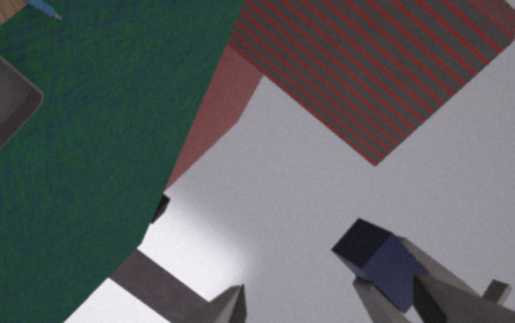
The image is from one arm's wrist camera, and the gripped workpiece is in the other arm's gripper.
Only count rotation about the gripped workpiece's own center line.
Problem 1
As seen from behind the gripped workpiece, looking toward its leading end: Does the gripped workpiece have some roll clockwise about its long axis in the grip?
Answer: no
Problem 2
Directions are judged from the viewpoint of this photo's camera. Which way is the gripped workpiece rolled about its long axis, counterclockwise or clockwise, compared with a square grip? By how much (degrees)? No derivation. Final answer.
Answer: 8 degrees clockwise
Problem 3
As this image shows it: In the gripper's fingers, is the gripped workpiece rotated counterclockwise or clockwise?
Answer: clockwise
